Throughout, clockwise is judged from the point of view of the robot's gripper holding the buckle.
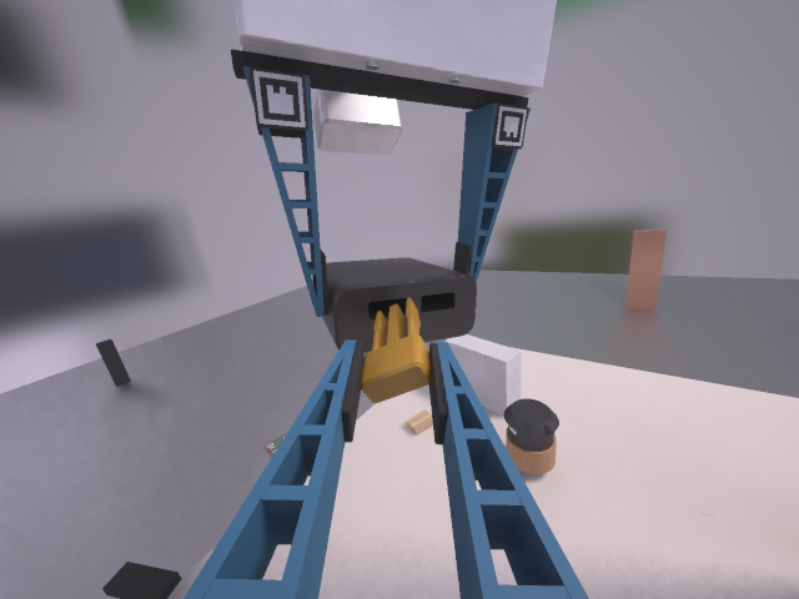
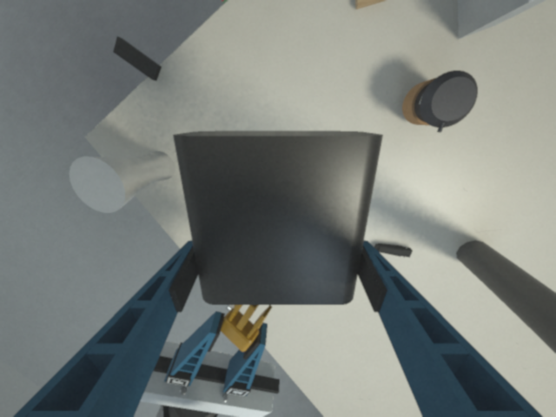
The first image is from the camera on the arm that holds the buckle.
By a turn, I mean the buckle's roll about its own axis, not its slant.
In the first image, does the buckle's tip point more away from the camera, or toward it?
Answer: away

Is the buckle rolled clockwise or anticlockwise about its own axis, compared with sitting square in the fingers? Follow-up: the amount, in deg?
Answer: 29° anticlockwise

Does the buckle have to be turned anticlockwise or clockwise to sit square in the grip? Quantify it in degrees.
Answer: 29° clockwise
